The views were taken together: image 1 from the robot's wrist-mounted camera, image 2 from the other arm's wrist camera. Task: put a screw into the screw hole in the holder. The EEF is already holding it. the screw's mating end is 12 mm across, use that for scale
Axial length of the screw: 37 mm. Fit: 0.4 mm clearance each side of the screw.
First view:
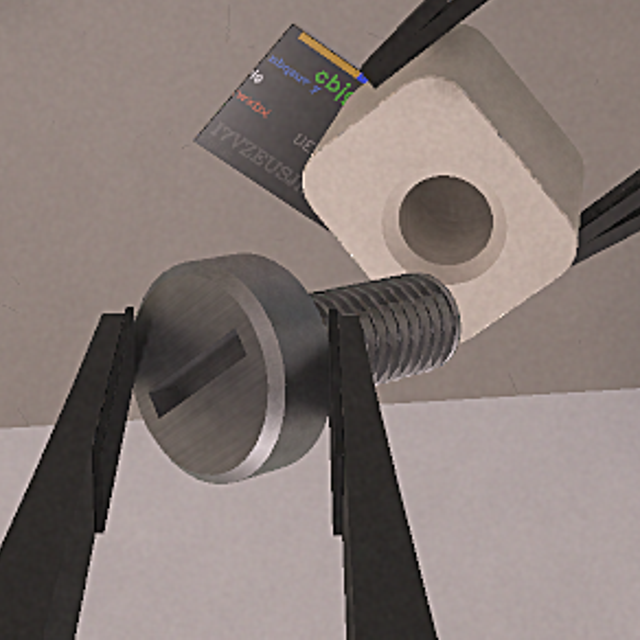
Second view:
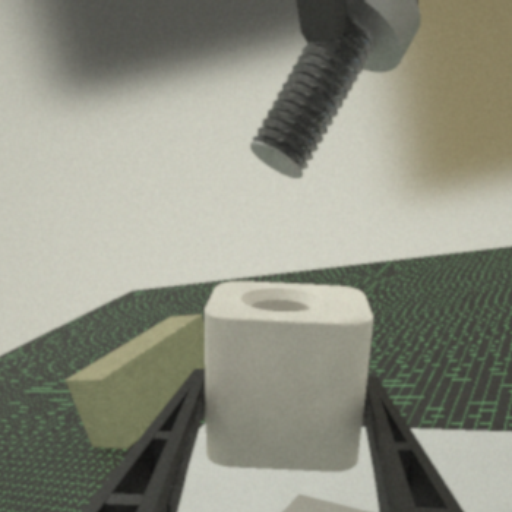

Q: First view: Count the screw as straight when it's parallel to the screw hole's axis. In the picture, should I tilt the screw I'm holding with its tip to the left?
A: Yes
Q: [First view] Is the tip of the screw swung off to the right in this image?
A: Yes.
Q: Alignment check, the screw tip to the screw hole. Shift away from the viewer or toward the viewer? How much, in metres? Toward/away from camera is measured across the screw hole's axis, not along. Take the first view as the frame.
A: 0.0022 m toward
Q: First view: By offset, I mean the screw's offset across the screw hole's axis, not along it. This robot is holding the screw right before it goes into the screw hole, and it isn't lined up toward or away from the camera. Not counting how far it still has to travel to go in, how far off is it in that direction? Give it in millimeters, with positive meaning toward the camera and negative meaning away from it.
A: -2.2 mm
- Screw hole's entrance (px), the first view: [443, 225]
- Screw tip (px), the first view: [423, 320]
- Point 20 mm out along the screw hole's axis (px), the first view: [425, 279]
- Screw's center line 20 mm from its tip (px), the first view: [308, 347]
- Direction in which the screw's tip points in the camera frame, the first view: [0.68, -0.05, 0.73]
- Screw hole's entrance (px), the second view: [281, 299]
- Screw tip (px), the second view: [275, 162]
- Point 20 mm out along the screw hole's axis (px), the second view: [285, 200]
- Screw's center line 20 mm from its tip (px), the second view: [326, 71]
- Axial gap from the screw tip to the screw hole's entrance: 0.0269 m
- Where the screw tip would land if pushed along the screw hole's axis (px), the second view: [270, 297]
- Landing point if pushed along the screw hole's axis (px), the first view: [448, 243]
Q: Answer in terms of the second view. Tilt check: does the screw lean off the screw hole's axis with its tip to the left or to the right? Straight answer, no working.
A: Left
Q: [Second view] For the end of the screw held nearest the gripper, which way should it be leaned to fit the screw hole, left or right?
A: left
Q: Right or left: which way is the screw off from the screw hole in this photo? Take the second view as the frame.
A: It's off to the left.
